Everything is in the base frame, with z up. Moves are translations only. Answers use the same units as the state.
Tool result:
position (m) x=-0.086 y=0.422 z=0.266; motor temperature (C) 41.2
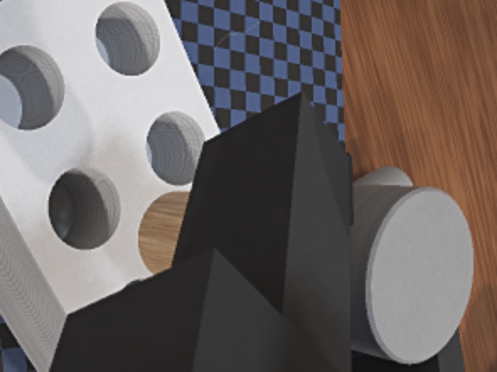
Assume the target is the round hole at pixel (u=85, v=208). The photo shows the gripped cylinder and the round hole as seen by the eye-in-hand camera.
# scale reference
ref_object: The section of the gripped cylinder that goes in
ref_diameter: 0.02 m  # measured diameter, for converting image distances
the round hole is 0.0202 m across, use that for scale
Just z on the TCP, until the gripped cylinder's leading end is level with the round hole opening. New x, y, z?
x=-0.086 y=0.422 z=0.241
